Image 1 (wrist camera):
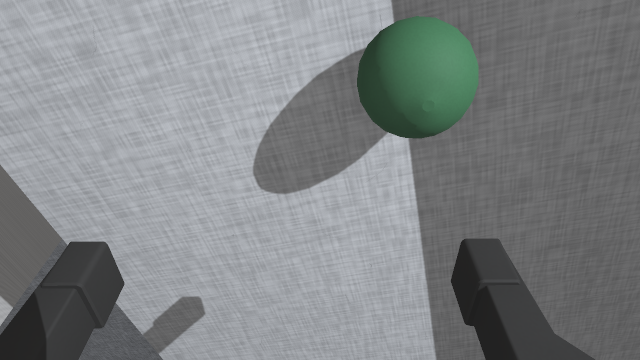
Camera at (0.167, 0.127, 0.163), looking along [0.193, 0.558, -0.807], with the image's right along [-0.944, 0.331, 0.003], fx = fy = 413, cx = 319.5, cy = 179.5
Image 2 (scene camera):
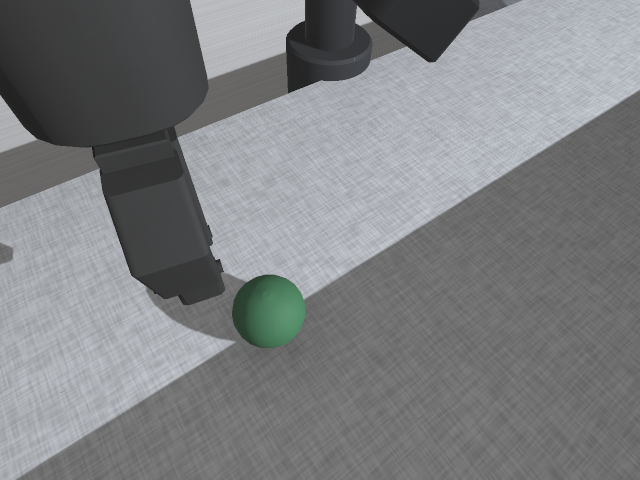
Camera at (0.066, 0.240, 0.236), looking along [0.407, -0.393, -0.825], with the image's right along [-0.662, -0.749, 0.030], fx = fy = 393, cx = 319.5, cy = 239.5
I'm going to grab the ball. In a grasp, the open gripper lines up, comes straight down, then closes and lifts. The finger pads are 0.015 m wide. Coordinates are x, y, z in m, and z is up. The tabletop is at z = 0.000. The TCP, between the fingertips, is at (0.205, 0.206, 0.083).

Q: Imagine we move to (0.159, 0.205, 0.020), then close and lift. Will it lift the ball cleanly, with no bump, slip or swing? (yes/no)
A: yes

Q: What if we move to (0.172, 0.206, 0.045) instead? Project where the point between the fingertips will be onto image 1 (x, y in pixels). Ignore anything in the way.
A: (383, 155)

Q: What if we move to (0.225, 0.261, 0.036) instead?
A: (297, 273)

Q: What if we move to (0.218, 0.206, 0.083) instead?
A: (243, 272)
